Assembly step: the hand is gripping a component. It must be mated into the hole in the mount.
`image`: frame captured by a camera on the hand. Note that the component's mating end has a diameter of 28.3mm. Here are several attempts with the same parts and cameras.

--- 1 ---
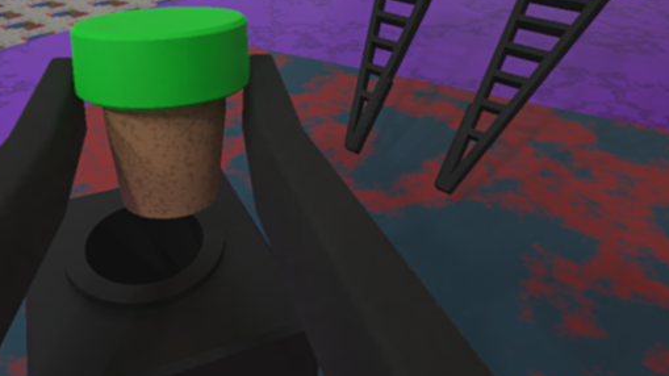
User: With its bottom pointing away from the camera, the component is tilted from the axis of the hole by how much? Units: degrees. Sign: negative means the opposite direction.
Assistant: -9.5

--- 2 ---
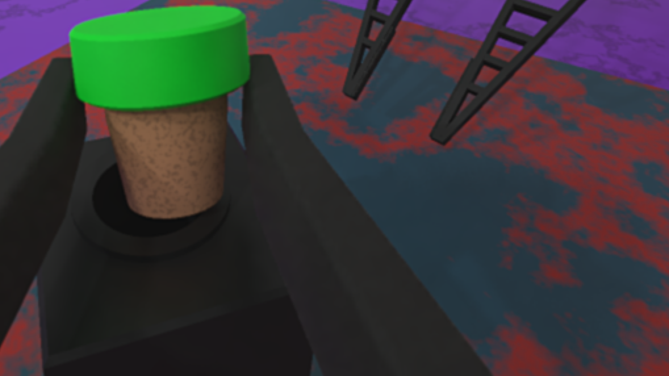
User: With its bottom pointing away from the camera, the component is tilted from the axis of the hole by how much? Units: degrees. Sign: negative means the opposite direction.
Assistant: -18.6

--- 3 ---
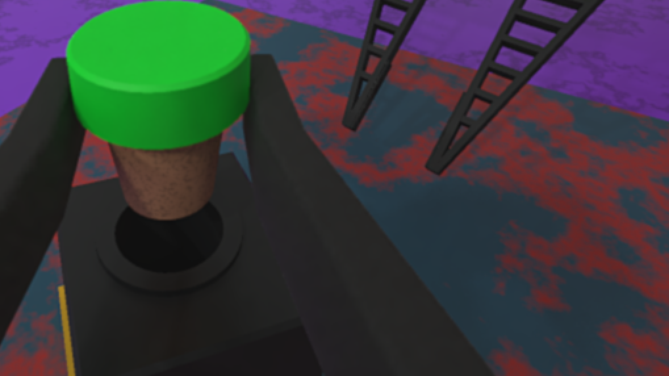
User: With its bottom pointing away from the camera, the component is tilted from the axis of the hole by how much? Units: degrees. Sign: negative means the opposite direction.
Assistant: 1.4

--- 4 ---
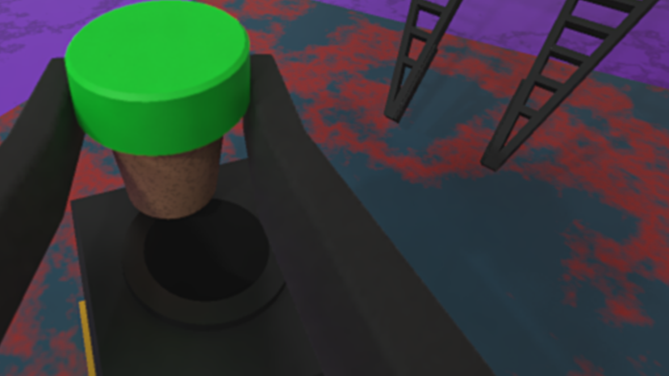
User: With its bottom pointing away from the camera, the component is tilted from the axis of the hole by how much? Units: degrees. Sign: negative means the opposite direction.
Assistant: 2.5

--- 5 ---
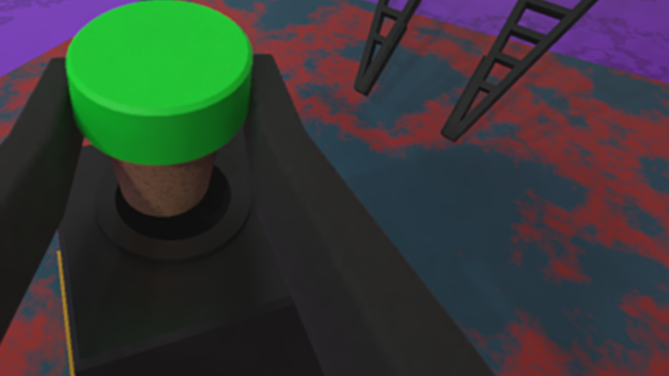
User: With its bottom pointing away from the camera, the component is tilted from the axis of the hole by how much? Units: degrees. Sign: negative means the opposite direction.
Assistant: 5.8

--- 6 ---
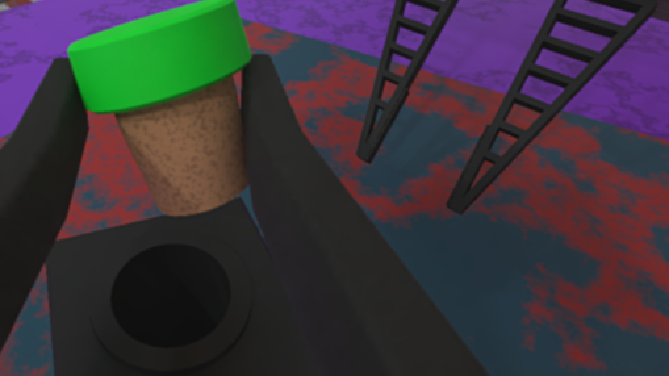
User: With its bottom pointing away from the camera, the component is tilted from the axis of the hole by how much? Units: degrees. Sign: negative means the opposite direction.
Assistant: -20.8

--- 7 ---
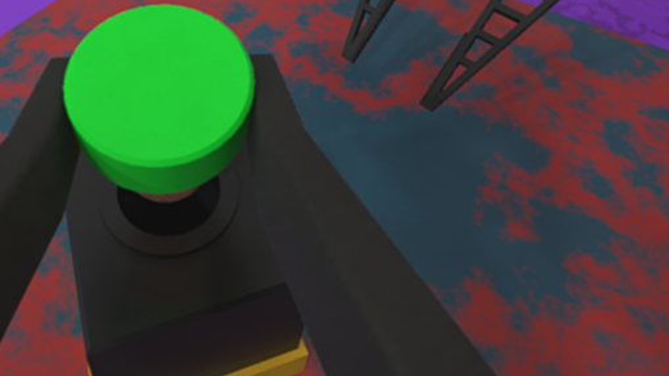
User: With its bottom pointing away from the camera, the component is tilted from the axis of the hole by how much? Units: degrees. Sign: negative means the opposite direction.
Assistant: 13.1

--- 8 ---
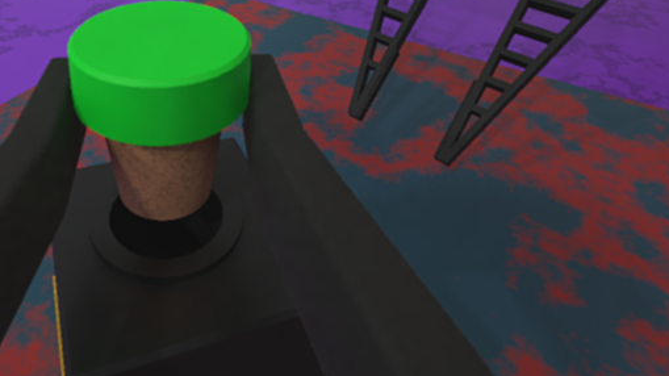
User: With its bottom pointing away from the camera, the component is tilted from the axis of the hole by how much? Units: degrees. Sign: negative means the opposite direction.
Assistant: 0.0
